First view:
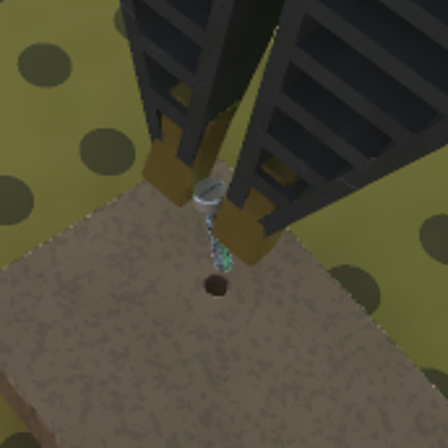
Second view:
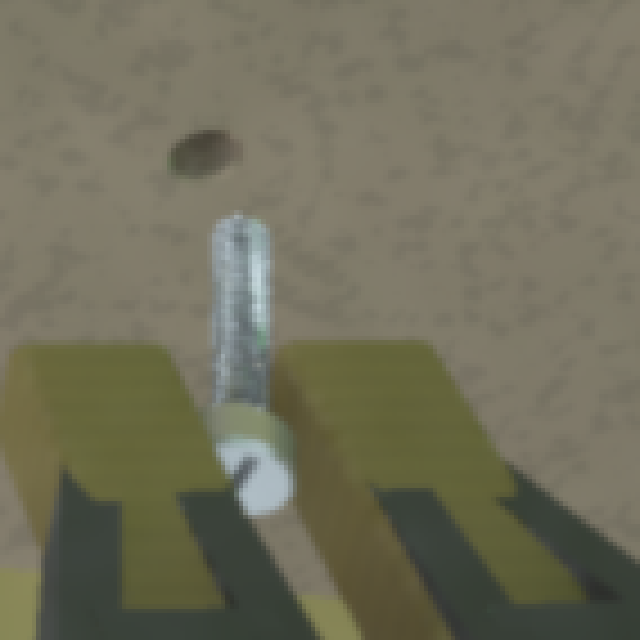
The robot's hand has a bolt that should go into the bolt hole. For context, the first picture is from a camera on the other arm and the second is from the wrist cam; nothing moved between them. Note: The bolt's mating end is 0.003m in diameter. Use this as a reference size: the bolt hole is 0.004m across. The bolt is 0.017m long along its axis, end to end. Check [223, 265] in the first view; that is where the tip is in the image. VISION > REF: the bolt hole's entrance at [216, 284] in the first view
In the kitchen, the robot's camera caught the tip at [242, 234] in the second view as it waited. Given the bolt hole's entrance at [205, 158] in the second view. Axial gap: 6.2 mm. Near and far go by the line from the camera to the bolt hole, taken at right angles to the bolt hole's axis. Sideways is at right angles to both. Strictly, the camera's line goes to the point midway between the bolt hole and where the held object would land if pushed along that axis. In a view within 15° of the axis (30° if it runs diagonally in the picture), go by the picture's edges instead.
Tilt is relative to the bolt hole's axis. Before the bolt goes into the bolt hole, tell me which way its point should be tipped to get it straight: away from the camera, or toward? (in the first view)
Away
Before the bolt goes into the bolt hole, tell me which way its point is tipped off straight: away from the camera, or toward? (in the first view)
Toward
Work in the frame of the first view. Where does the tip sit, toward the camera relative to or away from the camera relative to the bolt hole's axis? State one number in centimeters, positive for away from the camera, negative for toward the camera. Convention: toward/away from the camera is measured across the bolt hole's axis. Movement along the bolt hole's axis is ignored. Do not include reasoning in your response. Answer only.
+0.03
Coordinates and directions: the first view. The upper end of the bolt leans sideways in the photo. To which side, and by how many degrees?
Left, 19°
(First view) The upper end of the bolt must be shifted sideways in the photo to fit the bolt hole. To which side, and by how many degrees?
Right, 19°
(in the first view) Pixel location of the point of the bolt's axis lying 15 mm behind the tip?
[212, 200]
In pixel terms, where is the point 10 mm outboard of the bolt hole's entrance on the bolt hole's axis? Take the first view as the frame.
[227, 255]
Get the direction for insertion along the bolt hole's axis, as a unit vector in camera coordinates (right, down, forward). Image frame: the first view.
[-0.01, 0.61, 0.80]
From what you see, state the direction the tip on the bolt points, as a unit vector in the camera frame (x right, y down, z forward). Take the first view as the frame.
[0.25, 0.77, 0.59]
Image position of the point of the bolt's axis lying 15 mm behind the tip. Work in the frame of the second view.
[239, 442]
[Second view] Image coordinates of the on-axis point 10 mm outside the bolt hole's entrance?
[268, 290]
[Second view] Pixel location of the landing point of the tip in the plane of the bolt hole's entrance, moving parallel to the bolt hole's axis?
[204, 155]
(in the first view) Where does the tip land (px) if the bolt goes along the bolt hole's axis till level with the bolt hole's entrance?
[217, 283]
